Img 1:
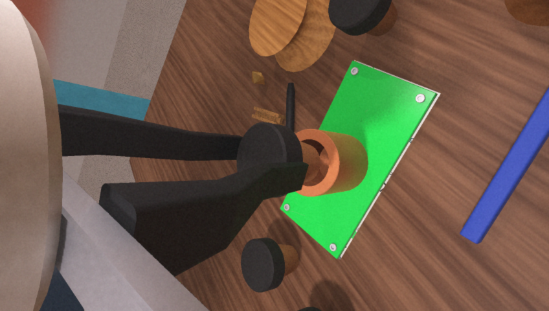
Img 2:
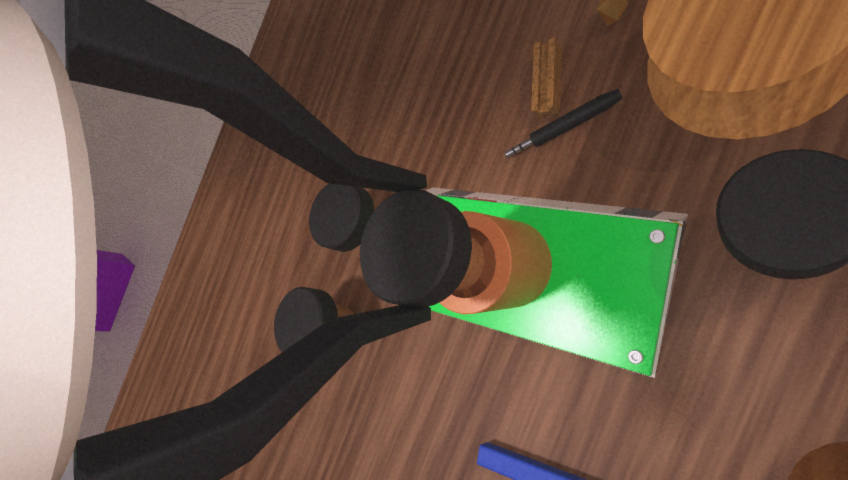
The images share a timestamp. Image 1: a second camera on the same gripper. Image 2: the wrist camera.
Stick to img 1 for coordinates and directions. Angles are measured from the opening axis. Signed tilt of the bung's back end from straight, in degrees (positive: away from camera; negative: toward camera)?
+7.4°
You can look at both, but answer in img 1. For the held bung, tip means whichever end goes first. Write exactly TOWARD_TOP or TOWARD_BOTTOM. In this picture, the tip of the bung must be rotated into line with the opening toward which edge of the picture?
TOWARD_TOP
